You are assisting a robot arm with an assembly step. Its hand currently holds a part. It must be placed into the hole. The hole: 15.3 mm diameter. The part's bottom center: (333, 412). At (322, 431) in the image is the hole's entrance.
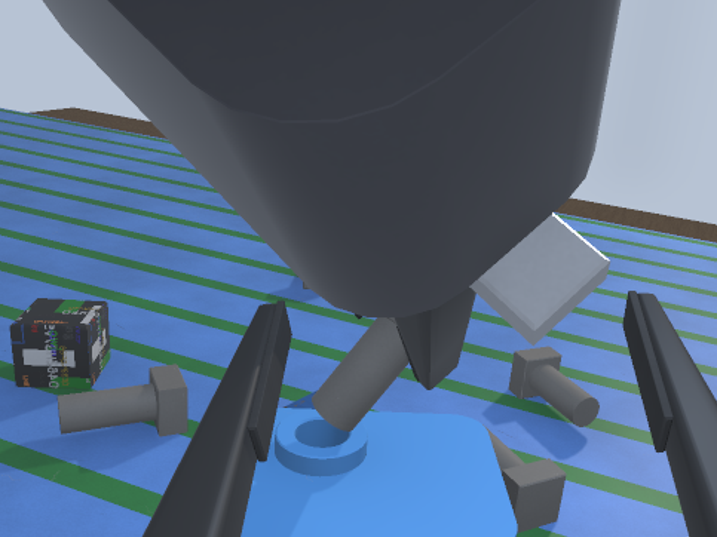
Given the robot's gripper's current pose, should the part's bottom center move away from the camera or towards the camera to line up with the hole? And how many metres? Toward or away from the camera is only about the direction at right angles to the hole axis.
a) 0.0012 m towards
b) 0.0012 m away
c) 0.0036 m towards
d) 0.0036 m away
b

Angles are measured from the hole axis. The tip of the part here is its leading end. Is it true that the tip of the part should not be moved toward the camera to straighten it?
Yes

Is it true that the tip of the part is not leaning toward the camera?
No

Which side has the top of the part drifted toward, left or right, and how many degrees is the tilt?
Right, 33°
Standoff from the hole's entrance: 0.0070 m
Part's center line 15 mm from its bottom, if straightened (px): (336, 364)
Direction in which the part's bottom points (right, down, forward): [-0.63, 0.75, 0.19]
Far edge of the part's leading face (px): (333, 400)
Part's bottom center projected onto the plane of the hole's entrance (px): (331, 434)
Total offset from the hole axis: 0.0030 m
